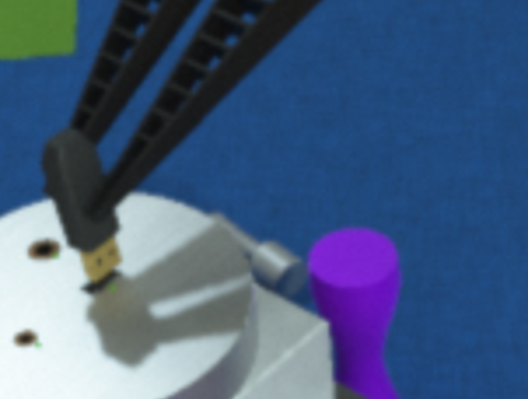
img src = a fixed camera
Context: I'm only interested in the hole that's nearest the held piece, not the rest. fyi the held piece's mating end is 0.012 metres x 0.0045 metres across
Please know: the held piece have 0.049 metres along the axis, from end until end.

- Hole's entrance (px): (100, 281)
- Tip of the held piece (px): (105, 270)
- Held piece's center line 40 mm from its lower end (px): (70, 161)
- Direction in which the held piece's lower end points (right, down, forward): [0.14, 0.77, 0.63]
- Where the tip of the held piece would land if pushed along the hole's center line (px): (106, 278)
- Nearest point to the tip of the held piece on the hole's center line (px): (98, 273)

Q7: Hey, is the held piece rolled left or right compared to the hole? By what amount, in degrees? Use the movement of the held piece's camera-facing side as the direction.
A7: Unclear from this view: probably between 25° left and 7° right. A closer look or another angle would help.

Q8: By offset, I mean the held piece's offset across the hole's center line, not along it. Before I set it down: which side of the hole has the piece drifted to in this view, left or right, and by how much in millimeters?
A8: Right, 2.1 millimeters

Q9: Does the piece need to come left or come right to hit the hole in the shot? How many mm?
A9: Left, 2.1 mm

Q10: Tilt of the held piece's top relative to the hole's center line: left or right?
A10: Left

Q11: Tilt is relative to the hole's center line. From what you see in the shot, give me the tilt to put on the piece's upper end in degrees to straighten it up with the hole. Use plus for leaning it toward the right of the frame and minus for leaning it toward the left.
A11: 6°

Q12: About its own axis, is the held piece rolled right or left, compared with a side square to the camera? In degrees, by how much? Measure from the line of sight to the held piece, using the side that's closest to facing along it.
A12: Hard to tell from this view: somewhere between 30° right and 62° right. A closer look or another angle would help.

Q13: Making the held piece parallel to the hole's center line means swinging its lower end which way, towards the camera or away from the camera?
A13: Away
